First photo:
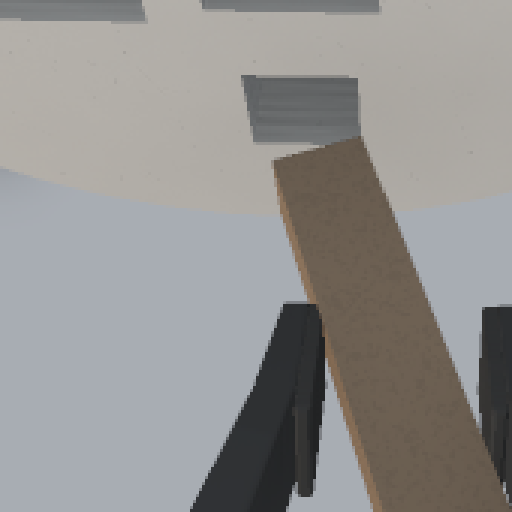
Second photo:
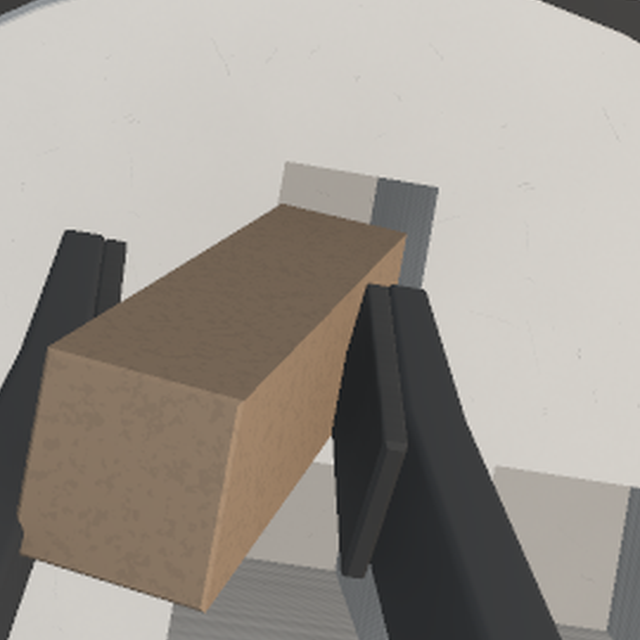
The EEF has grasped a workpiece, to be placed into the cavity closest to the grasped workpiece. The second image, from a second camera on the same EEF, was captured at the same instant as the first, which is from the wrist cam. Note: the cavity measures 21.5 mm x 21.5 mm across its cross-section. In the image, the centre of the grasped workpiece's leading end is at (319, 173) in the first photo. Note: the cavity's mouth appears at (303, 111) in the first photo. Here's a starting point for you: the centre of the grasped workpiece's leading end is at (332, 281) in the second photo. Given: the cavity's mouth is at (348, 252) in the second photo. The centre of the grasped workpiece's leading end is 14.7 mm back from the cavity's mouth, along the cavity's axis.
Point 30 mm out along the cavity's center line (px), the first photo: (289, 251)
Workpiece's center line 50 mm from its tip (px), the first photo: (411, 432)
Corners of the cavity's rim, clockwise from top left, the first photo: (240, 75), (358, 77), (361, 144), (254, 142)
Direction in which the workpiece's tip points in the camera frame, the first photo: [-0.34, -0.71, 0.62]
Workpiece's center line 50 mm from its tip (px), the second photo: (223, 384)
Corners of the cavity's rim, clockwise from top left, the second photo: (285, 161), (439, 187), (411, 344), (256, 319)
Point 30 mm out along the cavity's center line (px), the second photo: (388, 306)
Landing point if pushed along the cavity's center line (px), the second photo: (316, 256)
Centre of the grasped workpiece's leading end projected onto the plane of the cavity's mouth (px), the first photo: (325, 108)
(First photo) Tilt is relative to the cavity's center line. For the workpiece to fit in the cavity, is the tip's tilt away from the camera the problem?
Yes
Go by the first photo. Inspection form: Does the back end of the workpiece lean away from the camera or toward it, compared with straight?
The back end leans 5° toward the camera.
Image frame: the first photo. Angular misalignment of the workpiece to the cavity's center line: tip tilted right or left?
Left
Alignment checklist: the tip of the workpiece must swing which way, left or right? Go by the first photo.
right
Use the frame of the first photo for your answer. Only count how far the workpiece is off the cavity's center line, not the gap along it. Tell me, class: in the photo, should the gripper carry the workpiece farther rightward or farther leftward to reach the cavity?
It should carry it farther leftward.
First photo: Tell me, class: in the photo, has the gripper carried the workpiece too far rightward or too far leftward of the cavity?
It has carried it too far rightward.
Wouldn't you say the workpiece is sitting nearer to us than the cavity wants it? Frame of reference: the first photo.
Yes
